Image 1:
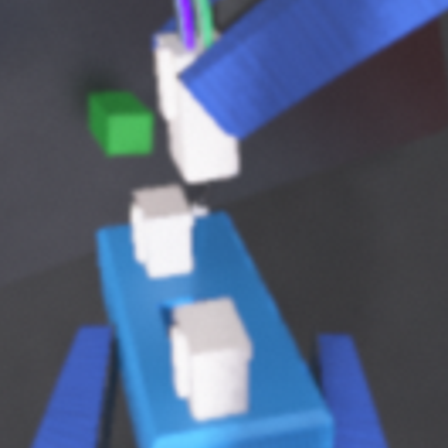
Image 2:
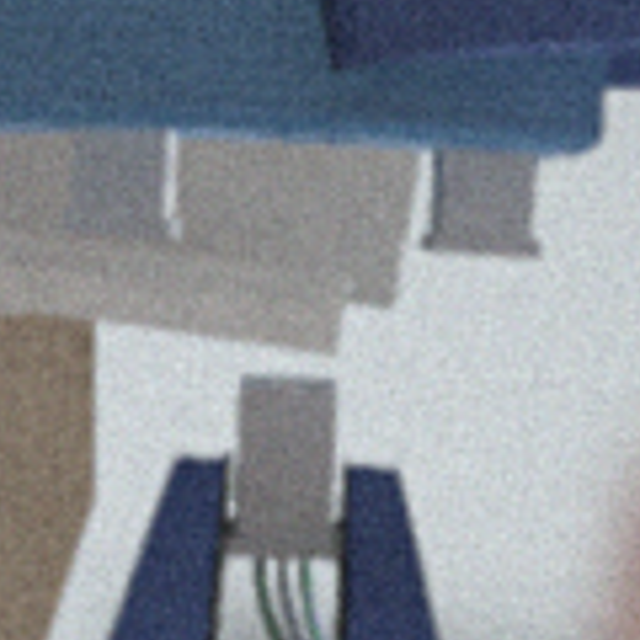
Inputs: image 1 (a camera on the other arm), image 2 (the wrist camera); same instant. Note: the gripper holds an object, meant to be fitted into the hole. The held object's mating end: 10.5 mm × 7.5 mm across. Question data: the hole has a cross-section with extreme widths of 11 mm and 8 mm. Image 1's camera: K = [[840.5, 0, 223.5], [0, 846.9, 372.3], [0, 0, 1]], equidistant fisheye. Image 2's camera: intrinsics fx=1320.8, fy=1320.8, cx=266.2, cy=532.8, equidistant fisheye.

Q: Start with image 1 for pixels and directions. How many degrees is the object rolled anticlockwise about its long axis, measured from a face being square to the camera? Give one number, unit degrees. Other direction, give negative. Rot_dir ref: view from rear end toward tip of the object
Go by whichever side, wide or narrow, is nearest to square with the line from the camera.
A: 12
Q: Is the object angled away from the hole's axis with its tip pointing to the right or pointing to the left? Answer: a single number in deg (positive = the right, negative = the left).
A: 2
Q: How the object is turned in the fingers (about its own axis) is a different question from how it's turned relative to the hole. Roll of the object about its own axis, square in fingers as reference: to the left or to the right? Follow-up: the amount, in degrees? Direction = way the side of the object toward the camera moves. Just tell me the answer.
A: 0°
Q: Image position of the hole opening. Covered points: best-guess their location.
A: [187, 317]
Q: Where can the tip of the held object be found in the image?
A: [204, 164]
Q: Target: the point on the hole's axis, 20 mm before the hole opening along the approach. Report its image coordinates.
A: [180, 204]
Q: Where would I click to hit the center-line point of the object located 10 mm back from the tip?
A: [199, 100]
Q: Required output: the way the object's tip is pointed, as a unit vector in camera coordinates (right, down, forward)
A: [0.05, 0.78, 0.62]
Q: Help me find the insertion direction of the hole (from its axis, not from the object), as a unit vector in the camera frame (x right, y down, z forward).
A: [0.02, 0.79, 0.61]
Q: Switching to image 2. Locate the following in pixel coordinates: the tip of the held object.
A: [289, 381]
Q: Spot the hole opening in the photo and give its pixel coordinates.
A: [306, 140]
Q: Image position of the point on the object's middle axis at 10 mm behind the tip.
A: [285, 473]
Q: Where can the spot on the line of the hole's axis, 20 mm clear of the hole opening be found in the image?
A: [296, 324]
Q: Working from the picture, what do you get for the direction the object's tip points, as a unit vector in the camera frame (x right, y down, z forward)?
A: [0.04, -0.96, -0.28]
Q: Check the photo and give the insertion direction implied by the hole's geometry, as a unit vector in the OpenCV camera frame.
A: [0.05, -0.97, -0.25]
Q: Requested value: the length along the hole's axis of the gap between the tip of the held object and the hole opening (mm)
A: 25.8 mm
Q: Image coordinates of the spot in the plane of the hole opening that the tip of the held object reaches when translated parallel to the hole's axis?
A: [303, 138]
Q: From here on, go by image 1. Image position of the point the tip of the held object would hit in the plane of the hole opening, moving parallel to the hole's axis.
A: [209, 312]
